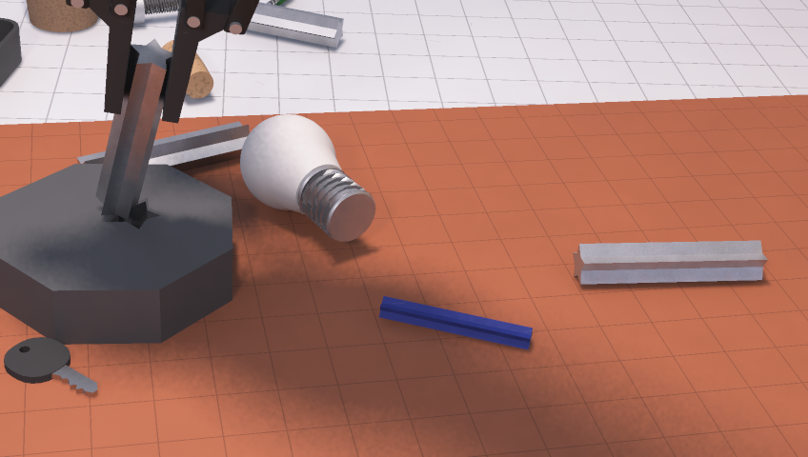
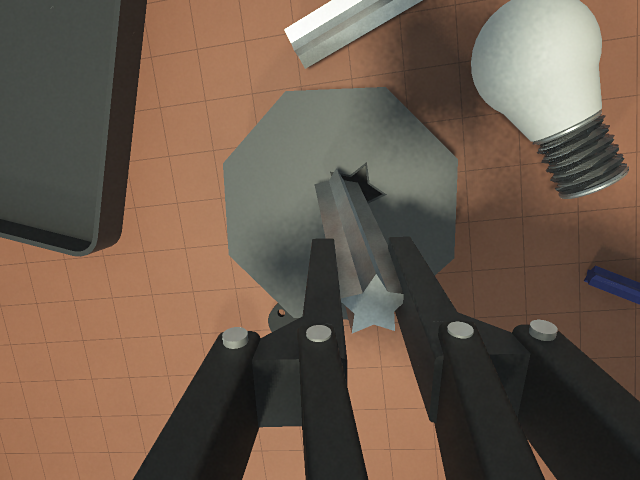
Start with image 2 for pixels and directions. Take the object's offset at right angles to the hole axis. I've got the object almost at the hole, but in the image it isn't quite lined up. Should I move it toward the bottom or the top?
bottom
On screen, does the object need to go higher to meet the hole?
No
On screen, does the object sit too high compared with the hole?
Yes
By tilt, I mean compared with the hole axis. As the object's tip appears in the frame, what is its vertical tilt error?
Tip tilted up
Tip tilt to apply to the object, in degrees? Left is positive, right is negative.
-13°
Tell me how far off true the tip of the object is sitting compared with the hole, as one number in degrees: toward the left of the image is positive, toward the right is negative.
13°
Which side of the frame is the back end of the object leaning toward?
Right
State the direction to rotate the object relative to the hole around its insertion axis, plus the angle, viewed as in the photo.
clockwise, 21°
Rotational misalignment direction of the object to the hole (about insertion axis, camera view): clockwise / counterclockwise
counterclockwise
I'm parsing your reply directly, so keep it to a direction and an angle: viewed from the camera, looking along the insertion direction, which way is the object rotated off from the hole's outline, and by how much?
counterclockwise 21°
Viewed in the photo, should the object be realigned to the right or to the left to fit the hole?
Right
